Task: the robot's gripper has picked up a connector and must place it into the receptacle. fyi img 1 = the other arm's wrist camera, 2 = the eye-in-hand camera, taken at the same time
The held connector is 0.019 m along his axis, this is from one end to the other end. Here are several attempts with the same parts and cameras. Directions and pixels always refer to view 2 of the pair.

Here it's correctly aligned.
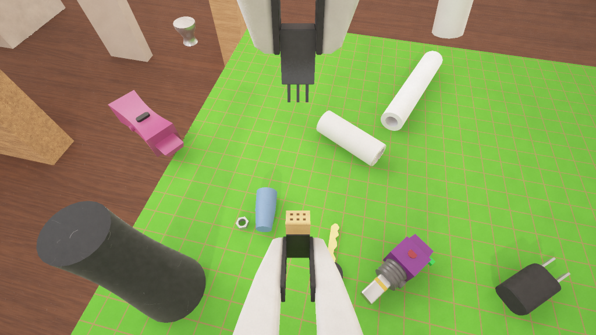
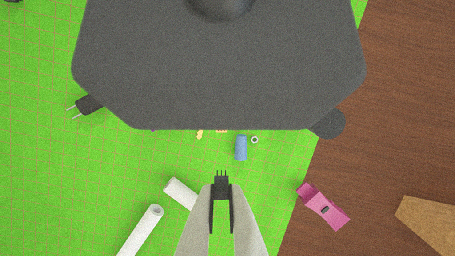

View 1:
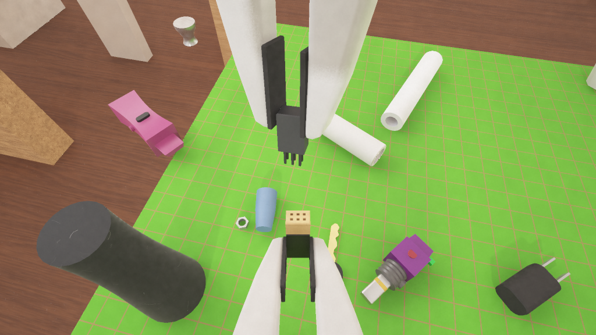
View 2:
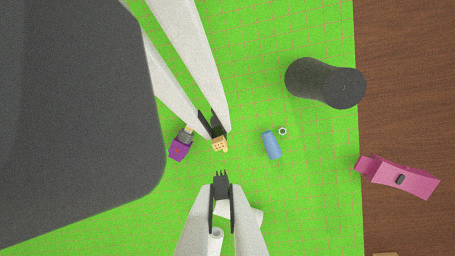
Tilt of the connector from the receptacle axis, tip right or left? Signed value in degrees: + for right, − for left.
0

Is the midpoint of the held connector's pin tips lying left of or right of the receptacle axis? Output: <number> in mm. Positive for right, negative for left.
1.6

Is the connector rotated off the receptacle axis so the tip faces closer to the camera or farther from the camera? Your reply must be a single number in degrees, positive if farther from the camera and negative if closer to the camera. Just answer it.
0

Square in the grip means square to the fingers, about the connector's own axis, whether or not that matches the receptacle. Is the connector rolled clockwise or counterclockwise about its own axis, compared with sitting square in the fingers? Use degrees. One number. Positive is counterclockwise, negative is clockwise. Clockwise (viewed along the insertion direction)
12

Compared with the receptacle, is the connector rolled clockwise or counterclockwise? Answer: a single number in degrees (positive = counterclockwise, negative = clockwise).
-14

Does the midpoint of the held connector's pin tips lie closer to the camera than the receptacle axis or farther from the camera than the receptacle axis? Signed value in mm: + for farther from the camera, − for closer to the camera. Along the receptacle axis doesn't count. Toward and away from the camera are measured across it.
-0.1

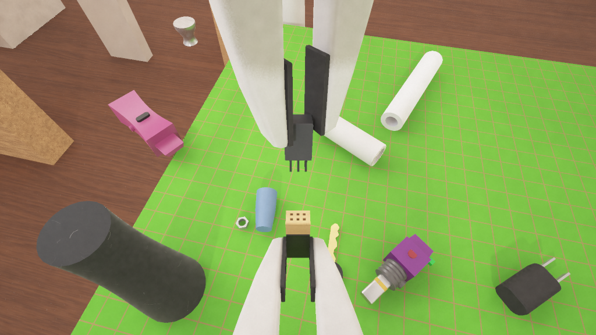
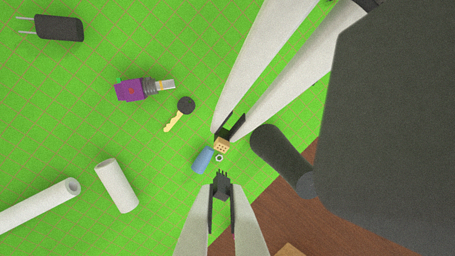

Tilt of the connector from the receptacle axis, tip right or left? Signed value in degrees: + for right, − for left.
0

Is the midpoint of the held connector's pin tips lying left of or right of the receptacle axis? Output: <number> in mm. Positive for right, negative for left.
0.0

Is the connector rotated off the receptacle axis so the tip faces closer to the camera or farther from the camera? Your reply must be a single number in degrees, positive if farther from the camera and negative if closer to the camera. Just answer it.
0

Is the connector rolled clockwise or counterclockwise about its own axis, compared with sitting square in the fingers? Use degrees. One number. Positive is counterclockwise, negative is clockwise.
-31

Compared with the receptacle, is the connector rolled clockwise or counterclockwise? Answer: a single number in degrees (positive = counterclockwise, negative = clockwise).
0

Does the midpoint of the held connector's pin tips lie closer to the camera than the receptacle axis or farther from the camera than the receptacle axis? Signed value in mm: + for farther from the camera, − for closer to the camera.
-0.1

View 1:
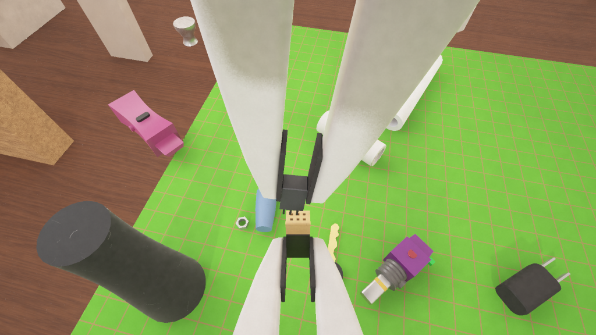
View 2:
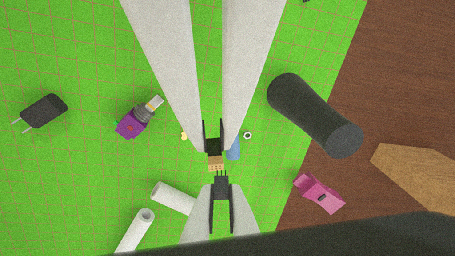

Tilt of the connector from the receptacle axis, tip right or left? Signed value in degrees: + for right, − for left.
6

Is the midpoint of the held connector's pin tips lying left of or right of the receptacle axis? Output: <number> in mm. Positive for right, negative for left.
3.0

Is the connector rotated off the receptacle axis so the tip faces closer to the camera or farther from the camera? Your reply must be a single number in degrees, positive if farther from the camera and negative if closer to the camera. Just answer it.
12

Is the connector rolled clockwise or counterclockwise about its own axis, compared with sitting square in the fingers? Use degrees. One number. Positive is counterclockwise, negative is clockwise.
0

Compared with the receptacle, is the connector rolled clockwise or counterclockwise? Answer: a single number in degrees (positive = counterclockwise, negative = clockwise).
-2

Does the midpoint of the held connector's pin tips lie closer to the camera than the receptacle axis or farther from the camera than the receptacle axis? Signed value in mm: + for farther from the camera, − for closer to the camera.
-1.0

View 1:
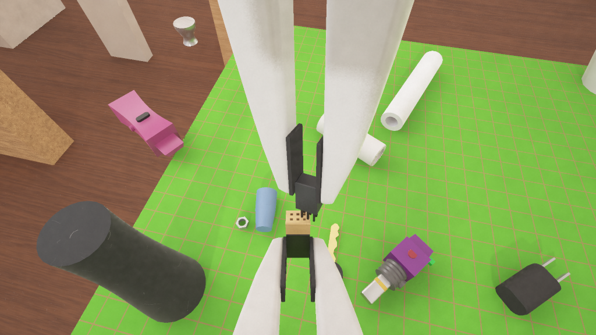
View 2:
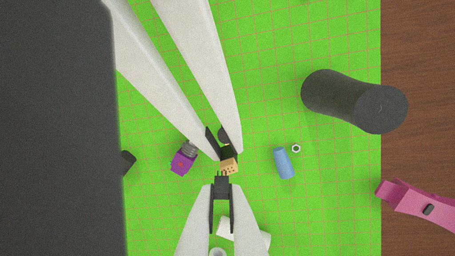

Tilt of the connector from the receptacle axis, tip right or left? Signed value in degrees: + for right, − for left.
-1

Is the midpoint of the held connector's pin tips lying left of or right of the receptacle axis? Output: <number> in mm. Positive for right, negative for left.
-4.2

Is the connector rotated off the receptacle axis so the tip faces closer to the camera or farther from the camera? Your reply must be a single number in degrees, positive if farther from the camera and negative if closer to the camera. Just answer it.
1

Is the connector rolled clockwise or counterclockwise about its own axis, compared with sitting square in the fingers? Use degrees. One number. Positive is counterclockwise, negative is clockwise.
0

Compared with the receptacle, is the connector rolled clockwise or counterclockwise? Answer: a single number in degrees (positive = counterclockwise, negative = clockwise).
-24

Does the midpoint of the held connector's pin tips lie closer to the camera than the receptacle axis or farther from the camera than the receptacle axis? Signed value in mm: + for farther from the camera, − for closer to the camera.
1.6
